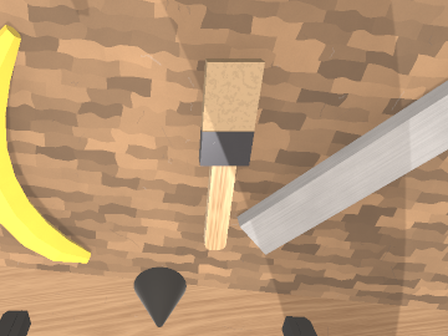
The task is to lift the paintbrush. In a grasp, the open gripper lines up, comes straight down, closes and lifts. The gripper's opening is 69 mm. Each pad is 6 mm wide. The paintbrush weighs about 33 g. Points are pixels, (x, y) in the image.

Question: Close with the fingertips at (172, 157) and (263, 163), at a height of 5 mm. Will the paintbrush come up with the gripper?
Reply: Yes.
